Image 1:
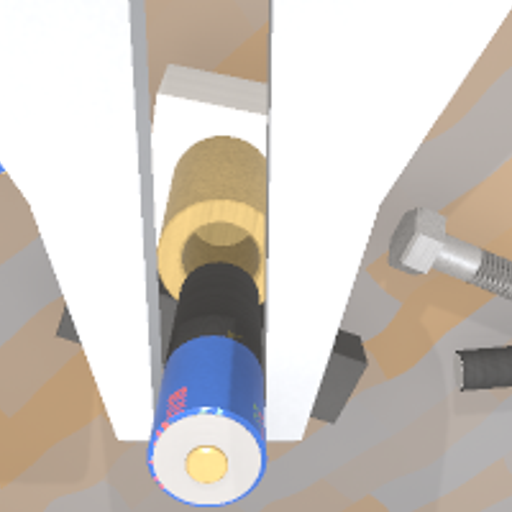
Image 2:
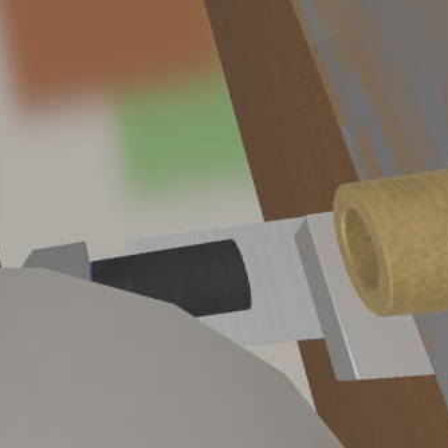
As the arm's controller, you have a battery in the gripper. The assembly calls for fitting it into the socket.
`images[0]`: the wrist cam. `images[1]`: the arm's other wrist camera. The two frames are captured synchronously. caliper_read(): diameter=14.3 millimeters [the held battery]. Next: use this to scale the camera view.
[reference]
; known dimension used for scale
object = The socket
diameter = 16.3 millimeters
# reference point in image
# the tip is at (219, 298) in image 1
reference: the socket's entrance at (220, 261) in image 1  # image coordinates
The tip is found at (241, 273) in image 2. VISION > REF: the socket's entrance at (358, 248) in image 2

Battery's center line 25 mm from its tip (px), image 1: (214, 363)
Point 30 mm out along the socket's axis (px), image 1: (218, 333)
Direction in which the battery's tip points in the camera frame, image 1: [-0.01, -0.43, 0.90]
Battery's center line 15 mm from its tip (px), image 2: (169, 284)
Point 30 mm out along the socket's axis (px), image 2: (209, 266)
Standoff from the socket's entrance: 24.2 mm
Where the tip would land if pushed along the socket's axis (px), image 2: (366, 258)
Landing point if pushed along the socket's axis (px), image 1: (221, 244)
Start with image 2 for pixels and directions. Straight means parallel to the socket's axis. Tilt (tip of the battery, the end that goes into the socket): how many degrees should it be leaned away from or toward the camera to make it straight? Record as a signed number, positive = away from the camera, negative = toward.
-5°
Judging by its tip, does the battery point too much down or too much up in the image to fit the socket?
up
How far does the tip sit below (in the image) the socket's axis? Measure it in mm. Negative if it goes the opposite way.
2.1
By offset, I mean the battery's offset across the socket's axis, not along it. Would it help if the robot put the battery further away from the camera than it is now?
Yes
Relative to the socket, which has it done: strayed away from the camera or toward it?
toward
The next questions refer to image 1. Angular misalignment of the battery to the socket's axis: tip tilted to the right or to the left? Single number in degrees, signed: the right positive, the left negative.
1
